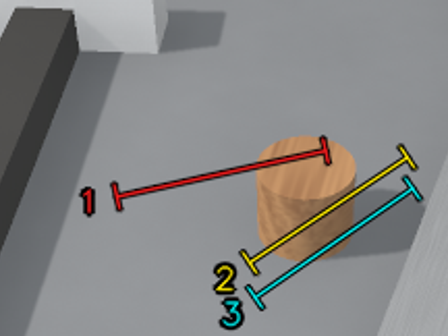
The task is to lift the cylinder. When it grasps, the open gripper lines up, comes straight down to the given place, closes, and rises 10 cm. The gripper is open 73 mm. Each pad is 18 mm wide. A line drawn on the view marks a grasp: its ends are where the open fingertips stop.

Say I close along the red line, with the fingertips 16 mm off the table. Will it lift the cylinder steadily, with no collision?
No.
